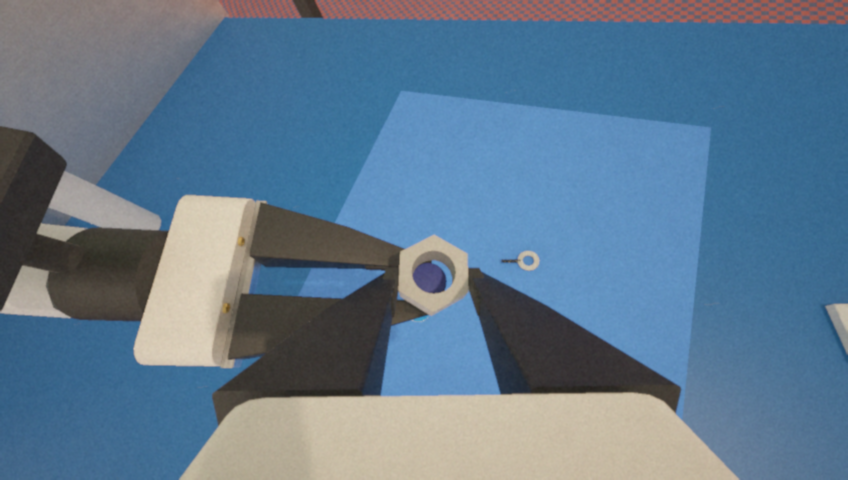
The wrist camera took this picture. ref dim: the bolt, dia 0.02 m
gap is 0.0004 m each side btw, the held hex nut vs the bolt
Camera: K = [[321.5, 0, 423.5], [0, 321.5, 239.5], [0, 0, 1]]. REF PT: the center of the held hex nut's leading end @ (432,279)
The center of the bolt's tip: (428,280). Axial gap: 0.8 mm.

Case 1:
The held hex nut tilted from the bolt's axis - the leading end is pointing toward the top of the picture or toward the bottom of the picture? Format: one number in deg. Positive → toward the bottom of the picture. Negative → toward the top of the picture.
0
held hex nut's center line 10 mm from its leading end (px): (433,275)
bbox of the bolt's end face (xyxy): [411, 263, 445, 297]
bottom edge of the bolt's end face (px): (428,297)
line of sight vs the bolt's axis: 13 deg
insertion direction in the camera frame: [-0.06, 0.33, 0.94]
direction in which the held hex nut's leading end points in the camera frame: [-0.02, 0.33, 0.94]
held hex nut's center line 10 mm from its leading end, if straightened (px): (433,275)
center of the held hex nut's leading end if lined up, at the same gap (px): (428,280)
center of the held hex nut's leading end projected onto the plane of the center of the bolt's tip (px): (431,279)
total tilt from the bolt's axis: 2 deg
